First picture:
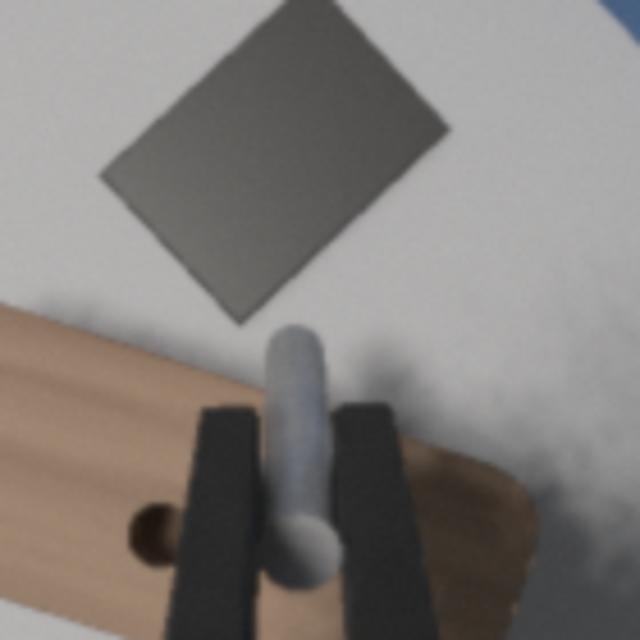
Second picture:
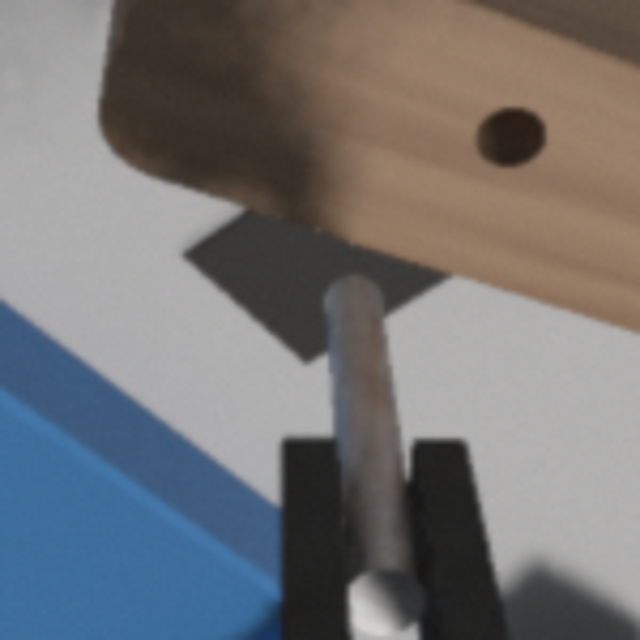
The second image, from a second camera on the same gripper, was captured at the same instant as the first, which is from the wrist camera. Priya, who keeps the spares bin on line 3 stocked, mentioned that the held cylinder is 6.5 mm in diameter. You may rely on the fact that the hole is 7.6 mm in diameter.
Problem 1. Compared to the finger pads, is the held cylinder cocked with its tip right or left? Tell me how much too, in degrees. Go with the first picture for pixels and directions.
0°
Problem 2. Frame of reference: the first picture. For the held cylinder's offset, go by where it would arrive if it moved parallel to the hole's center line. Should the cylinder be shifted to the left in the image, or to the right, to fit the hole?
It should be shifted to the left.
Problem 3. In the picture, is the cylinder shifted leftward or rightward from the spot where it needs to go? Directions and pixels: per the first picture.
It's shifted rightward.
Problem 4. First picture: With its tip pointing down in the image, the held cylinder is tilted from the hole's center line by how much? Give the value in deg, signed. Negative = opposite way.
-19
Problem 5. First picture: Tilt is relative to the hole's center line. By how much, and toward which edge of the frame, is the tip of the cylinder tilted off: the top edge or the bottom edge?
19° toward the top edge
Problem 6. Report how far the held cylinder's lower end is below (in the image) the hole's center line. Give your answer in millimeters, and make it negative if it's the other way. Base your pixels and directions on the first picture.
-20.4
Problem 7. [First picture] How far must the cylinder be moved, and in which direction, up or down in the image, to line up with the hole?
20.4 mm down
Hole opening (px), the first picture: (160, 535)
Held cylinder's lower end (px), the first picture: (295, 352)
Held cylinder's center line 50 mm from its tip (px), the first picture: (298, 508)
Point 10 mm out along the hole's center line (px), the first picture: (154, 539)
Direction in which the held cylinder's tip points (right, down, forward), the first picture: [-0.03, -0.35, 0.94]
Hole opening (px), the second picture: (510, 137)
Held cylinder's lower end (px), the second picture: (353, 302)
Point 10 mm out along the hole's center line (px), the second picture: (518, 198)
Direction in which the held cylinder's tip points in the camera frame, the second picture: [-0.07, -0.55, 0.84]
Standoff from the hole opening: 3.8 mm
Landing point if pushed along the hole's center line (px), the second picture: (352, 279)
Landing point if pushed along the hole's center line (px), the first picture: (295, 355)
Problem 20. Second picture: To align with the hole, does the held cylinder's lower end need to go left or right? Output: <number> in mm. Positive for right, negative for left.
18.4
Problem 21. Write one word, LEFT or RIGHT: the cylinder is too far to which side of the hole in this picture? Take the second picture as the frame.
LEFT
